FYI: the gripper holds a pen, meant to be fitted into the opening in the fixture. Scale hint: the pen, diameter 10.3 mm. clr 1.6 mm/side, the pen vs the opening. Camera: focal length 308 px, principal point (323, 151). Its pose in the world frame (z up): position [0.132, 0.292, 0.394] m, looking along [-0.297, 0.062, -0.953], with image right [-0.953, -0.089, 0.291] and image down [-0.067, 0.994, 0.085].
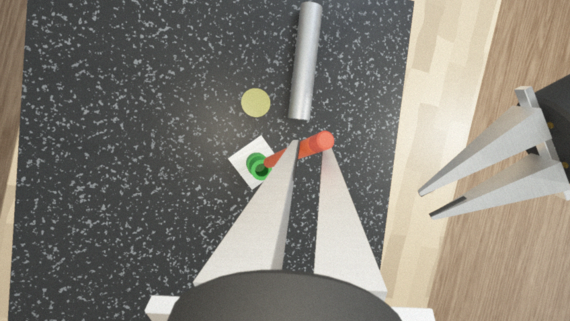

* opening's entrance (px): (261, 170)
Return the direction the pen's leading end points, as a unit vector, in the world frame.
[0.11, 0.22, -0.97]
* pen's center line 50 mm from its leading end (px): (277, 159)
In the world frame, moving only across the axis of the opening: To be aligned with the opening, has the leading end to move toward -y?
no
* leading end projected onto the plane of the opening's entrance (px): (261, 162)
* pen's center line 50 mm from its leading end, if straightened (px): (269, 172)
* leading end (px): (263, 164)
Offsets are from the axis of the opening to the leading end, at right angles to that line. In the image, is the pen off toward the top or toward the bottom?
Top
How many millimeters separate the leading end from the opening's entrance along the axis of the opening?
Unclear from nearly end-on: roughly 8 to 41 mm. A side view would settle it.
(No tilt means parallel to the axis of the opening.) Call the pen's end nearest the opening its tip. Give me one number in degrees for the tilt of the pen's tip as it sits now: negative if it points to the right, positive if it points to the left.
+7°
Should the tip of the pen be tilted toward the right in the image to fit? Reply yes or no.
yes
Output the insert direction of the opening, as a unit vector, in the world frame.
[0.00, 0.00, -1.00]
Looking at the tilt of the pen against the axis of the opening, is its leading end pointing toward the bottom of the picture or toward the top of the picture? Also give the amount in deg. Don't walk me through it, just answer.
down, 12°
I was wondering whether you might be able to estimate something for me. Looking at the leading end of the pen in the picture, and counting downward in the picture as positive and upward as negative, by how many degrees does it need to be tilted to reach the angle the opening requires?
-12°
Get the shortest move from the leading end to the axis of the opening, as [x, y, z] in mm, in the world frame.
[-0.6, 7.5, 0.0]
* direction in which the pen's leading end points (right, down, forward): [-0.40, 0.13, 0.91]
